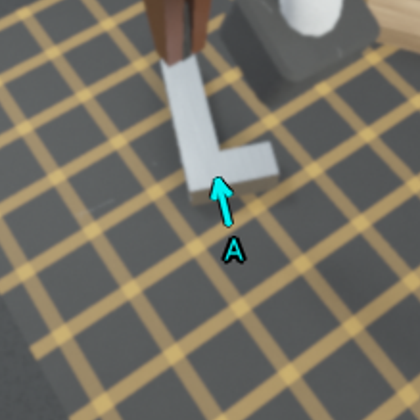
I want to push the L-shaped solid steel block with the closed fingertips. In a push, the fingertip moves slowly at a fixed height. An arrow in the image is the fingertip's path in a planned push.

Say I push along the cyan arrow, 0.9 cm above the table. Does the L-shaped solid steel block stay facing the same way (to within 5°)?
Yes.
